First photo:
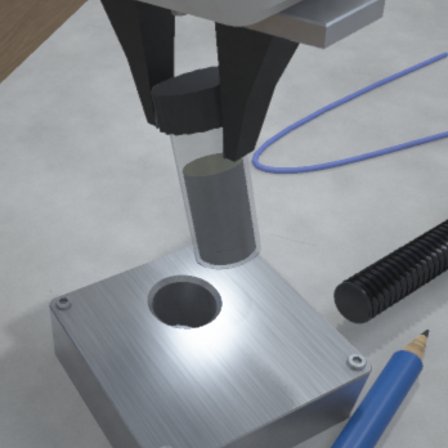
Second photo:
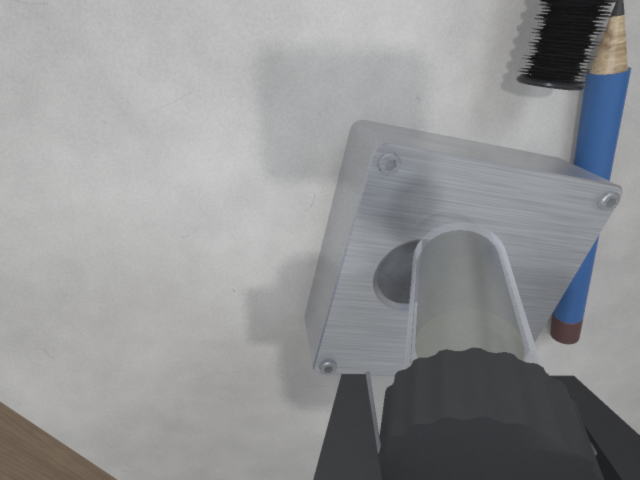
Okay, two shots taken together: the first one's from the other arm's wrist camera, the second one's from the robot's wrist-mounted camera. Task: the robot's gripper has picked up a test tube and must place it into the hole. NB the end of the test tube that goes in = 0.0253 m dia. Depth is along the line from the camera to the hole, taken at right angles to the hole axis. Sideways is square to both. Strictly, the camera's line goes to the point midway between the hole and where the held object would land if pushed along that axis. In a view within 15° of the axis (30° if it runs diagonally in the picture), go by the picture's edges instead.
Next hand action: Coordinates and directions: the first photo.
Swing the test tube's rear end 17.0° right and 14.0° toward the camera, pivoting on its tip. Shift the test tube 14 mm left and 11 mm toward the camera. Then slide it straight in.
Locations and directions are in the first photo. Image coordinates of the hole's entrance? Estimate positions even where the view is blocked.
(184, 301)
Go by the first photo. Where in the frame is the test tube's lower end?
(228, 254)
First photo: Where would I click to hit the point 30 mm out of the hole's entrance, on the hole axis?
(191, 244)
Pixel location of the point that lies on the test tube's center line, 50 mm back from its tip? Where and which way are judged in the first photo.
(205, 127)
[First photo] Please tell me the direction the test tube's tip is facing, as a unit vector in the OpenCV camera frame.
[0.25, 0.82, 0.51]
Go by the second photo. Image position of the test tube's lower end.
(458, 260)
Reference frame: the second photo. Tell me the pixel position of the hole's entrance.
(415, 277)
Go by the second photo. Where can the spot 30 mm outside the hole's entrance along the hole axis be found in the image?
(452, 337)
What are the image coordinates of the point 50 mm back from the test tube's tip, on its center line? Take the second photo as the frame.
(473, 402)
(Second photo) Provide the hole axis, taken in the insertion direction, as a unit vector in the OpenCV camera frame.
[-0.14, -0.48, 0.86]
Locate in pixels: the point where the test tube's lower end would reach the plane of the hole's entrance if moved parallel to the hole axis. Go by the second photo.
(434, 232)
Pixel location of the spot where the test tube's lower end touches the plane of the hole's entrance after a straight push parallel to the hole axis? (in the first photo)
(222, 286)
